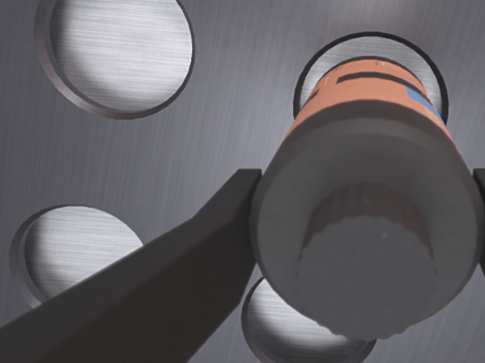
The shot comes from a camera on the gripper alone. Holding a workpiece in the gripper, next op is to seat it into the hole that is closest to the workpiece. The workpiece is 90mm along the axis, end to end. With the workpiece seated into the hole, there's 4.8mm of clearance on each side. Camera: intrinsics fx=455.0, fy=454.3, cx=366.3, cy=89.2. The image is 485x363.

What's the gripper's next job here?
It's lined up and straight, so guide it straight in.
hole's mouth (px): (370, 109)
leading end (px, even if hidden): (369, 115)
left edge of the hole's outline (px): (298, 110)
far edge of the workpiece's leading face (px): (370, 168)
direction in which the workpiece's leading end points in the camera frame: [0.01, -0.22, 0.98]
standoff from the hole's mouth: 7.5 mm
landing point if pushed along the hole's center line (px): (369, 110)
